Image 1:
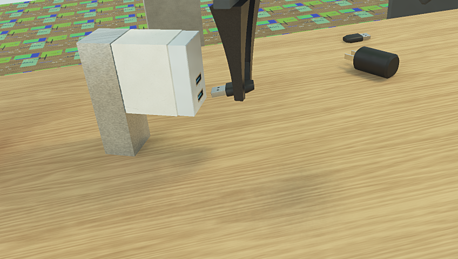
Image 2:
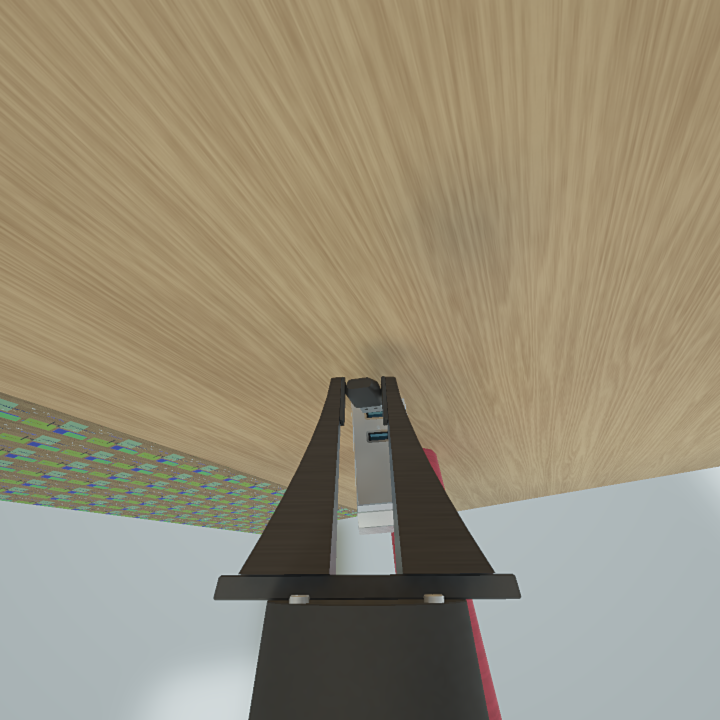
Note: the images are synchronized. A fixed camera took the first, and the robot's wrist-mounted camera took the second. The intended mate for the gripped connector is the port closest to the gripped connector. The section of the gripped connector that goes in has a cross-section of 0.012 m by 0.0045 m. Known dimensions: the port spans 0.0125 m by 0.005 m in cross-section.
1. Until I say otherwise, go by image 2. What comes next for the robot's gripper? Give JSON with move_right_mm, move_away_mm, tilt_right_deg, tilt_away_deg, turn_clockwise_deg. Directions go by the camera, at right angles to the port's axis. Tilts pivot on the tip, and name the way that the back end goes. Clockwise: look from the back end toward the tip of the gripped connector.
{"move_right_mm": 2.3, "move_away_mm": 1.8, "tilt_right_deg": 11, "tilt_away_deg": 10, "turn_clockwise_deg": -4}
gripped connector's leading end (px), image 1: (211, 92)
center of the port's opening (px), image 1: (200, 95)
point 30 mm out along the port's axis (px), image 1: (236, 96)
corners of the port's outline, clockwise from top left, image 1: (202, 89), (203, 94), (198, 101), (197, 95)
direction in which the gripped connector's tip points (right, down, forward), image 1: [-0.98, 0.17, 0.13]
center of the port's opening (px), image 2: (376, 413)
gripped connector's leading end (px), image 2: (372, 408)
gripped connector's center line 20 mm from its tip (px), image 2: (365, 395)
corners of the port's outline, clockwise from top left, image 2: (365, 410), (386, 409), (387, 416), (366, 418)
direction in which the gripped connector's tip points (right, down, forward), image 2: [0.23, 0.49, 0.84]
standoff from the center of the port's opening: 9.2 mm
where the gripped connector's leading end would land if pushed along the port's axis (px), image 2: (372, 416)
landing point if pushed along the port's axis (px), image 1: (201, 92)
